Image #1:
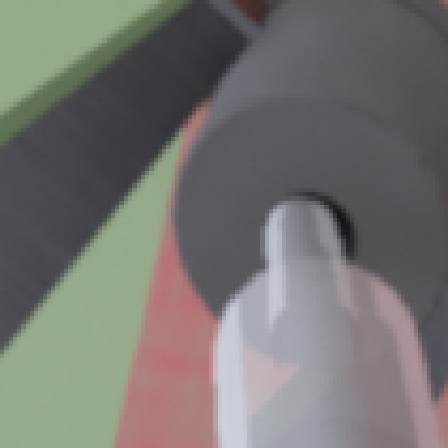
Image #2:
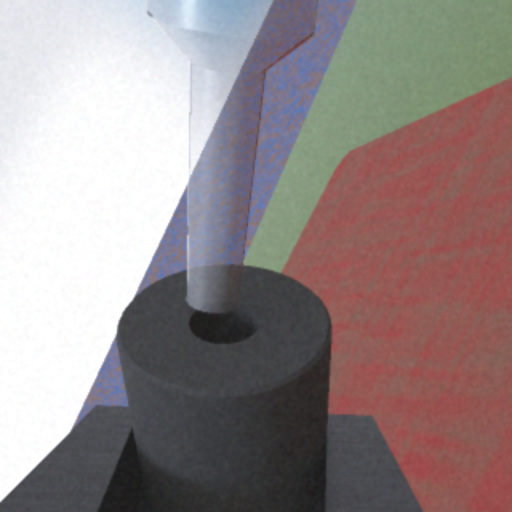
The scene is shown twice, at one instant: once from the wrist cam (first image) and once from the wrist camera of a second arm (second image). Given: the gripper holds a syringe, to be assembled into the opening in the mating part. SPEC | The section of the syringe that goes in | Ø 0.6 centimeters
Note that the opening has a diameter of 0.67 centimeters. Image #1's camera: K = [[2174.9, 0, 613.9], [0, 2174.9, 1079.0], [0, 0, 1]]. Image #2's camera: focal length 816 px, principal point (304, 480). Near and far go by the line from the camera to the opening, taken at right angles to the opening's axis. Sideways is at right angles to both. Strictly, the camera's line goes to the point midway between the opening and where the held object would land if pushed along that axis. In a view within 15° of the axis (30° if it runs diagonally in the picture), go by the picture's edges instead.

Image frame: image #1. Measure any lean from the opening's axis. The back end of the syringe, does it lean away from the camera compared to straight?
No
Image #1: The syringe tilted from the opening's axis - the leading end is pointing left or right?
Left
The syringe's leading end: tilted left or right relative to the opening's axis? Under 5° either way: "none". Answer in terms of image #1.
Left
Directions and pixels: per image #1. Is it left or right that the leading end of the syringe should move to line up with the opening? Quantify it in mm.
0.8 mm right
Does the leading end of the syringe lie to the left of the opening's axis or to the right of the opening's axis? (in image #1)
Left
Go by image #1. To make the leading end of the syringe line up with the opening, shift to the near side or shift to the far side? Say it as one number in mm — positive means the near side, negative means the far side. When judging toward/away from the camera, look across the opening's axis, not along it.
-0.9
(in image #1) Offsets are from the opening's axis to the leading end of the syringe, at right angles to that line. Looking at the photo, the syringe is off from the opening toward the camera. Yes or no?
Yes
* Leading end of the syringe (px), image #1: (301, 232)
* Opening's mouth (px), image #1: (311, 238)
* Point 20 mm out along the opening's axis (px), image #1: (264, 366)
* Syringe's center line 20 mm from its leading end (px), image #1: (316, 342)
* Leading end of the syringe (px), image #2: (212, 301)
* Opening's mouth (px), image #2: (224, 322)
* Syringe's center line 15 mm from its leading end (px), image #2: (223, 132)
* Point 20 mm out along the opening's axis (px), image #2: (209, 106)
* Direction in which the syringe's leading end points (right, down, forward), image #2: [-0.13, 0.79, 0.59]
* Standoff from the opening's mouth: 1.8 mm
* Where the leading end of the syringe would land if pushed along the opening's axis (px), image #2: (214, 317)
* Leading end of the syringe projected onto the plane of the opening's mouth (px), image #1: (305, 222)
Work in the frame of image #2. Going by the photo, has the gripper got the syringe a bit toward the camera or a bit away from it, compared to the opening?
A bit away from the camera, 0.8 mm.
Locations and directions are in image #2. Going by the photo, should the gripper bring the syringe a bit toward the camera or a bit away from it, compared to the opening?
A bit toward the camera, 0.8 mm.
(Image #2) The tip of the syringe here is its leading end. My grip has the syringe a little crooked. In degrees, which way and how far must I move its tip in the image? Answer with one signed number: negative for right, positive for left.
-8°
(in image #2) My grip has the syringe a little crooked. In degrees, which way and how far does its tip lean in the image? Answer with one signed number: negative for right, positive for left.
8°
